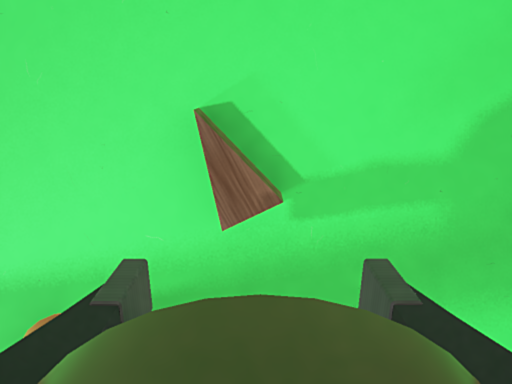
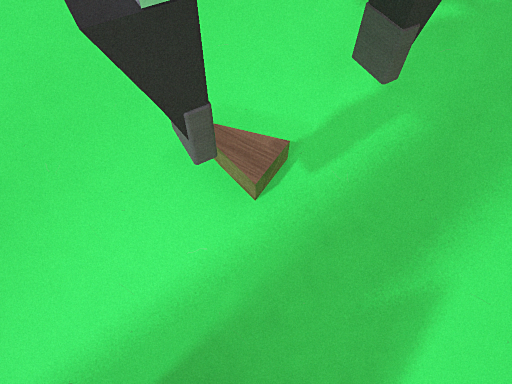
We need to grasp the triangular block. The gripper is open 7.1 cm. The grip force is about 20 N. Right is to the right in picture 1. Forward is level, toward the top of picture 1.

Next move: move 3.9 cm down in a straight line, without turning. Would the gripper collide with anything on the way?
No.
